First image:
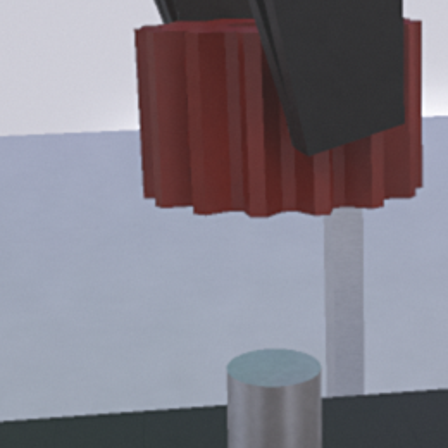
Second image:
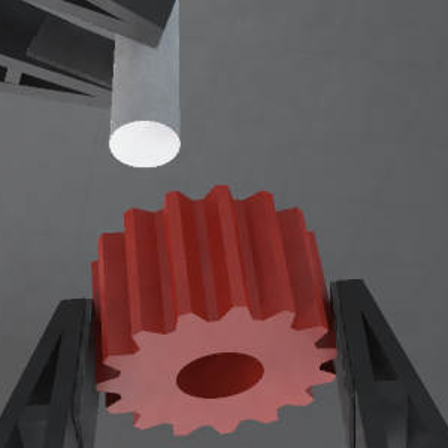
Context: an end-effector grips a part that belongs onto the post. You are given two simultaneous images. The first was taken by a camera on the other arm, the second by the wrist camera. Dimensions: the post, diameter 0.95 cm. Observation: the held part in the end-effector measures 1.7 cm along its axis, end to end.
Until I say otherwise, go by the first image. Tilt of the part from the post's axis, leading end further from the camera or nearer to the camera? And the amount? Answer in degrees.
4.7 degrees nearer
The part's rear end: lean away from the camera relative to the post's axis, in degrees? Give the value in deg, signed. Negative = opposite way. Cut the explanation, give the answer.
4.7
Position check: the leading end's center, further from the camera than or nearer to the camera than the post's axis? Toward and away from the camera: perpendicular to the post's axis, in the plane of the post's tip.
Further
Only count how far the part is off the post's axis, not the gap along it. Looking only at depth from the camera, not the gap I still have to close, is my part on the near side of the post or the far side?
It's on the far side.
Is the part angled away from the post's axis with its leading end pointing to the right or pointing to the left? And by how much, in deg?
1.3 degrees right
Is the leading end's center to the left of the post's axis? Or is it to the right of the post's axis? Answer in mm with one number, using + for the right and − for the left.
1.1
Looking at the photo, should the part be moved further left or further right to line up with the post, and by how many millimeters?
Further left, 1.1 mm
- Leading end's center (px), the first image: [283, 189]
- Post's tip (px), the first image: [273, 367]
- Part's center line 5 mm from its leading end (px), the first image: [281, 141]
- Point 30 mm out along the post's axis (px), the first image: [270, 70]
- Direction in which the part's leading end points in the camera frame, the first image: [0.02, 0.98, 0.22]
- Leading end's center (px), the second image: [204, 257]
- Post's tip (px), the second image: [144, 144]
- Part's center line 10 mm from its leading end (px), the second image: [213, 325]
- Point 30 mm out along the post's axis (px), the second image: [140, 339]
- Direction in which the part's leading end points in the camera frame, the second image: [-0.14, -0.70, 0.71]
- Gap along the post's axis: 16.2 mm
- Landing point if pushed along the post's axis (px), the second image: [201, 160]
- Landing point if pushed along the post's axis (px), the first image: [284, 335]
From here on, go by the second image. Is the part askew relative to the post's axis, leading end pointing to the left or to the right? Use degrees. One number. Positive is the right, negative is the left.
-4.9
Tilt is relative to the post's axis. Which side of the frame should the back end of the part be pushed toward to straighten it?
Left
